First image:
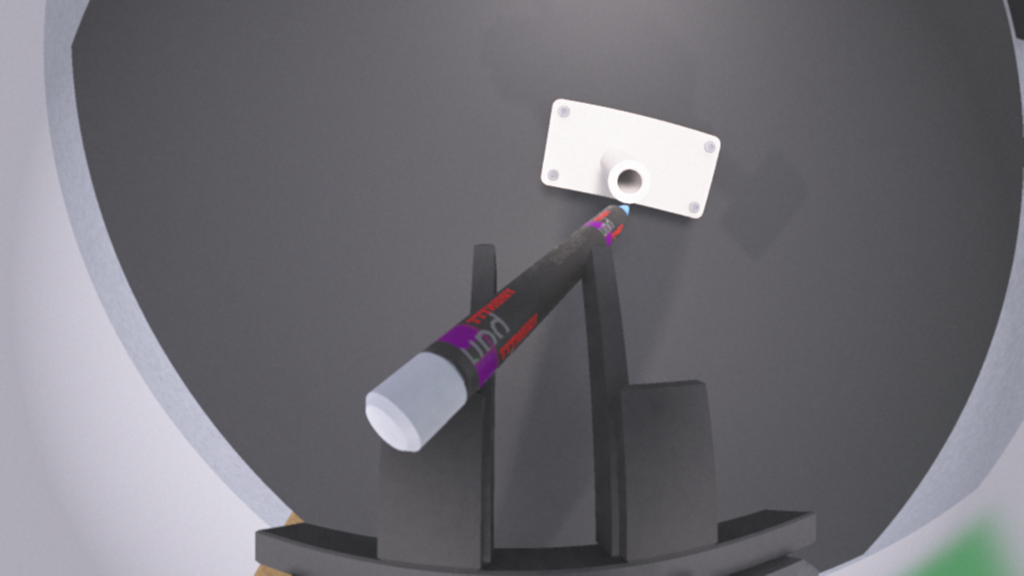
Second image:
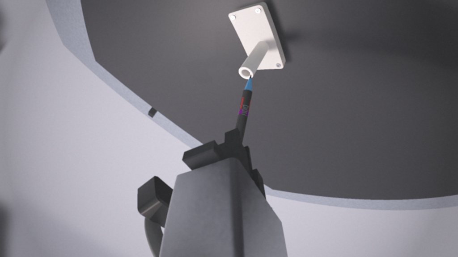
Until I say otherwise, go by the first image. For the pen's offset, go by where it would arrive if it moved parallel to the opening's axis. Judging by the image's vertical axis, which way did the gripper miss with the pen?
Down
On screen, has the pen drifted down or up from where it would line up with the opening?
Down
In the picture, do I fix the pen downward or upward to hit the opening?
Fix it upward in the picture.
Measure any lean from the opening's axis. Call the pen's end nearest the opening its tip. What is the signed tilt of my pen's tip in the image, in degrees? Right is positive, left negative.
20.0°
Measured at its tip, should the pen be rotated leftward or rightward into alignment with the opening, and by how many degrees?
Leftward, 20.0°
